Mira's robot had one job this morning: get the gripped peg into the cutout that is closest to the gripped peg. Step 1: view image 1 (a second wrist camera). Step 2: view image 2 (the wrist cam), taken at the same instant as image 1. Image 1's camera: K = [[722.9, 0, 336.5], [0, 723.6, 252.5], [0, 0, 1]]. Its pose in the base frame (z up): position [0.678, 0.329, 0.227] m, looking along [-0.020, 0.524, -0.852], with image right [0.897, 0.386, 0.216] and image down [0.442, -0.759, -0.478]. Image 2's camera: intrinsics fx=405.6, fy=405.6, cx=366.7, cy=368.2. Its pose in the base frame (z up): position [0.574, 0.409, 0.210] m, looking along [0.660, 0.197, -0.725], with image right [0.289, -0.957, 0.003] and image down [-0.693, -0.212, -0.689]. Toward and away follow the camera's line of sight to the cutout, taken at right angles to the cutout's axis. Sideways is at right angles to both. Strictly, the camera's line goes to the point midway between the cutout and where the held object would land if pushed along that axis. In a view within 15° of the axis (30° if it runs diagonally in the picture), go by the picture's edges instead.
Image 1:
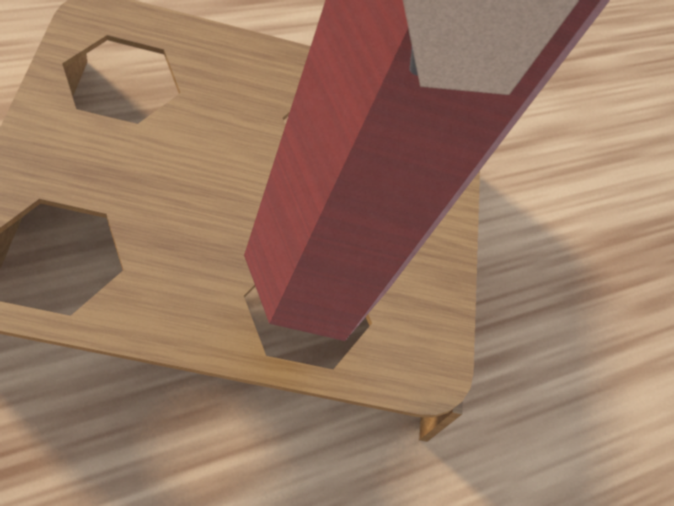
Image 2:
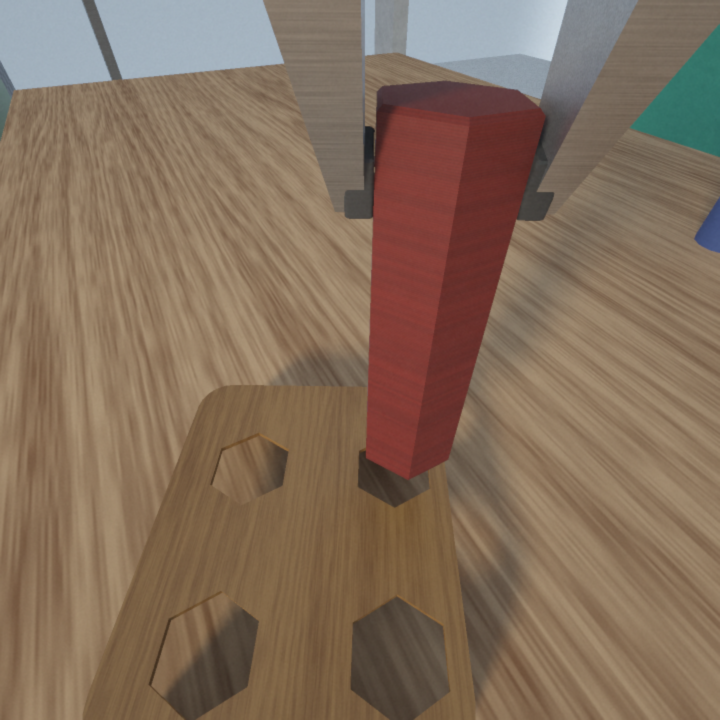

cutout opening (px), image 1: x=308, y=309
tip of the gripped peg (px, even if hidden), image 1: x=316, y=275
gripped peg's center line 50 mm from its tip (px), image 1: x=372, y=169
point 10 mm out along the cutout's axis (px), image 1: x=315, y=295
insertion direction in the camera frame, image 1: [-0.22, 0.48, 0.85]
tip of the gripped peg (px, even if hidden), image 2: x=405, y=441
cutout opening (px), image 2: x=393, y=468
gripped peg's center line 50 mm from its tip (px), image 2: x=418, y=354
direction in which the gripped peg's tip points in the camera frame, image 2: [-0.02, 0.72, 0.70]
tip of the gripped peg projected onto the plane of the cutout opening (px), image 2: x=401, y=474
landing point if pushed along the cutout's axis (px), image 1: x=297, y=318
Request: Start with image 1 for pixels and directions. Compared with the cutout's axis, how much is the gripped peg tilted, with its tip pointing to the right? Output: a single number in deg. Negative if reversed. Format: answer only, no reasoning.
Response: -3
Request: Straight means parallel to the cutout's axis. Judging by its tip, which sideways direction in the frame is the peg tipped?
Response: Left
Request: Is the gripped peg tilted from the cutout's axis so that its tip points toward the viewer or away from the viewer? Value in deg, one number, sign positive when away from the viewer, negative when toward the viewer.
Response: 0
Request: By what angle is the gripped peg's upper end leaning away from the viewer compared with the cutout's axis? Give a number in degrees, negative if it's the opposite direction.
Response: 0
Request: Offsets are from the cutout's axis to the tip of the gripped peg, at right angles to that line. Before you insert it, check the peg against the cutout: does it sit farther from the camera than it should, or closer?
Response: Closer
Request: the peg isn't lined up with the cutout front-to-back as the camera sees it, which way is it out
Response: forward, toward the camera
